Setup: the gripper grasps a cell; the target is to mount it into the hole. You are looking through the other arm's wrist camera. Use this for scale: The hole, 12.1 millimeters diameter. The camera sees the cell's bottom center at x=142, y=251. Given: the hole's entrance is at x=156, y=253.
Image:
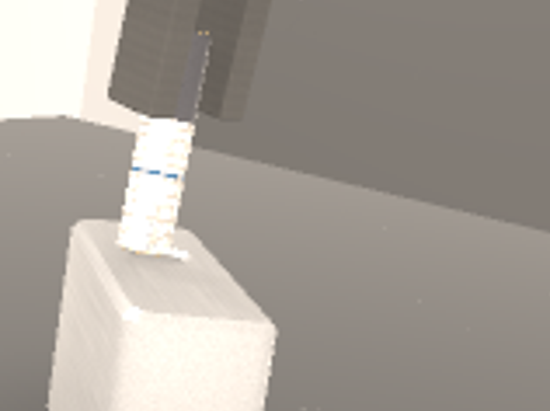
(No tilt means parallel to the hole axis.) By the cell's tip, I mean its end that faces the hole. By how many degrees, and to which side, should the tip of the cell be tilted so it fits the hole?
2° to the right

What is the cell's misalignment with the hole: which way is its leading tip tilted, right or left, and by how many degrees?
Left, 2 degrees

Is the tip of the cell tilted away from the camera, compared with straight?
No

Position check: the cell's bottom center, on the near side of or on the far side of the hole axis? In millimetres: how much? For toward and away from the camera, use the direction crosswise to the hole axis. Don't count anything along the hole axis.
Unclear from this view: somewhere between 18 mm to the near side and 4 mm to the near side. I'd look again from closer, or from another side.
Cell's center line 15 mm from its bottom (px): x=157, y=177
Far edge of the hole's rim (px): x=157, y=246
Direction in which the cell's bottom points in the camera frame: [-0.19, 0.98, 0.06]
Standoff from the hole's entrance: 2 mm
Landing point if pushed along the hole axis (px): x=141, y=261
